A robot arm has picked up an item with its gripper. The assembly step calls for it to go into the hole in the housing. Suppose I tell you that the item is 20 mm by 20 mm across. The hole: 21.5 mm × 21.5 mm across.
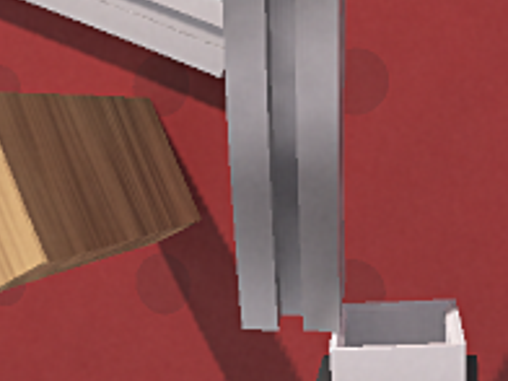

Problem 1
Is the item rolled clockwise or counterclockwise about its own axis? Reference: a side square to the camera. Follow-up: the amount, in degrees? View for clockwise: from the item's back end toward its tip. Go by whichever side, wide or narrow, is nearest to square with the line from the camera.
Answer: clockwise, 7°

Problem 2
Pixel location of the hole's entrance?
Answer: (396, 323)

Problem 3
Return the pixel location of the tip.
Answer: (295, 304)

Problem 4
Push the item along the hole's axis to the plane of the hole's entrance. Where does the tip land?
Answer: (297, 318)

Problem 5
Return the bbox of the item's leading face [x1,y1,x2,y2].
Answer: [242, 279, 345, 331]

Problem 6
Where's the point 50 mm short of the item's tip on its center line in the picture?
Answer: (288, 77)

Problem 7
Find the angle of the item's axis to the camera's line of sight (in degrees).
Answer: 58°

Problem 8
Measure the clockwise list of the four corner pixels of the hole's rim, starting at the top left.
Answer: (347, 307), (444, 303), (451, 340), (343, 344)

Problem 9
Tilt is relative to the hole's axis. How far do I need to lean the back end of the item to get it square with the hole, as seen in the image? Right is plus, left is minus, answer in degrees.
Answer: -2°

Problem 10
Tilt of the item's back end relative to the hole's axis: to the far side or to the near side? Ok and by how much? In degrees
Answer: near side, 13°

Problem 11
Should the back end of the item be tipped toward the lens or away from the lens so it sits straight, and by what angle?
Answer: Away from the lens, 13°

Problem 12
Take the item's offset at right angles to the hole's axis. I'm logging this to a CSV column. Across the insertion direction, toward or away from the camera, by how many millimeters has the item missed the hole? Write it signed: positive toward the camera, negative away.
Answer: -6.2

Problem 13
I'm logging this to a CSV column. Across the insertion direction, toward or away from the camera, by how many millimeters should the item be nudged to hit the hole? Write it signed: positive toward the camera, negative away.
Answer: 6.2

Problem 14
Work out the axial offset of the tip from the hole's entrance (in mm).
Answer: 3.3 mm

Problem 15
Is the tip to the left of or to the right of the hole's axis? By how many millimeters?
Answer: left, 20.9 mm

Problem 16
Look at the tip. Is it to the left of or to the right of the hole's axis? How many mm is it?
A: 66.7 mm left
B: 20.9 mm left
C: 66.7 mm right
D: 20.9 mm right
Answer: B
